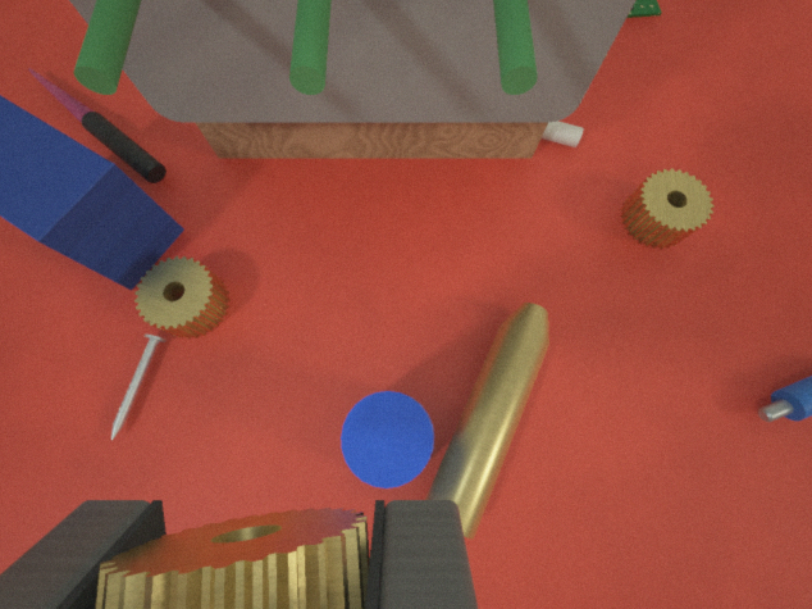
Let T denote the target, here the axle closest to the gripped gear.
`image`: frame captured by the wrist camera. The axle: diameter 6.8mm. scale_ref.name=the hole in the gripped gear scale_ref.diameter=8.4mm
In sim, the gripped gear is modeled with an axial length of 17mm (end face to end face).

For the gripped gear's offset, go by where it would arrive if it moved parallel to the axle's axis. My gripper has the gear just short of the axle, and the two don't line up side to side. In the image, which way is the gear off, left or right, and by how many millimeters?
Left, 2.3 mm
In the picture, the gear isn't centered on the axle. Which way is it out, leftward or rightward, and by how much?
Leftward, 2.3 mm
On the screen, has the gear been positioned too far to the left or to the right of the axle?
It has been positioned too far to the left.
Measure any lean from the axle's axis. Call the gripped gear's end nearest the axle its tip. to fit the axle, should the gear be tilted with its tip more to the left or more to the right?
right
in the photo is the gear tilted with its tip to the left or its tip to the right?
left
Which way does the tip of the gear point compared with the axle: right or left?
Left
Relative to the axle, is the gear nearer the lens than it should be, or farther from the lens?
Nearer
